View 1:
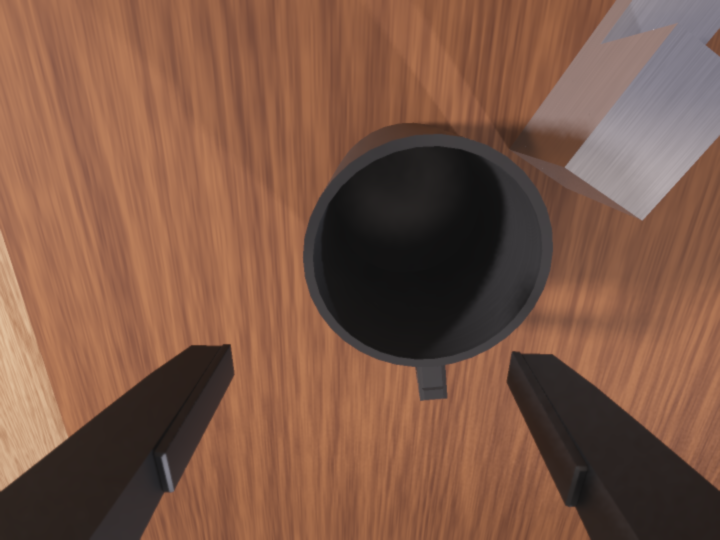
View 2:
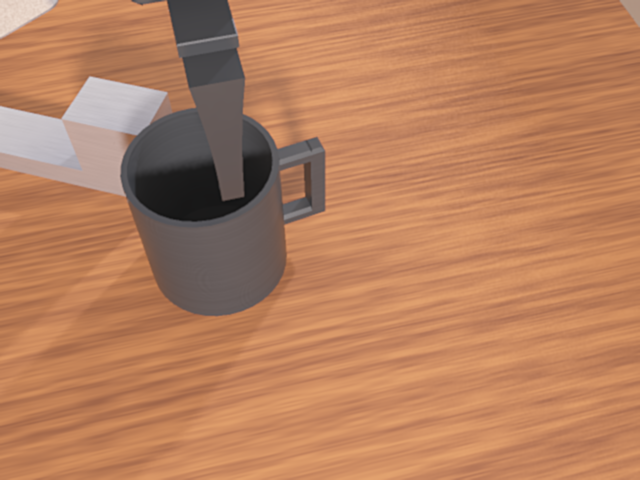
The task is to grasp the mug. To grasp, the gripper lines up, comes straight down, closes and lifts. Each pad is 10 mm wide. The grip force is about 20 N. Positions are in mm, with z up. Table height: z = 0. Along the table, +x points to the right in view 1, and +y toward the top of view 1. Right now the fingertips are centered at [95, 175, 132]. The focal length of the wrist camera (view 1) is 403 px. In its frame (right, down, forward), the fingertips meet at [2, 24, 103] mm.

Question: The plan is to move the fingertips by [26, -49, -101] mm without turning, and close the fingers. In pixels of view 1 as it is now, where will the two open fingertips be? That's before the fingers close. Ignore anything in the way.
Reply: [354, 328] and [486, 331]

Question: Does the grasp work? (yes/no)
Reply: yes

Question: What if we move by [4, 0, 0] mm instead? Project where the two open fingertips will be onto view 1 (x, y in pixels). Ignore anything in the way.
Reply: [248, 359] and [523, 366]

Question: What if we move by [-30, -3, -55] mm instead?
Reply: [204, 281] and [384, 285]
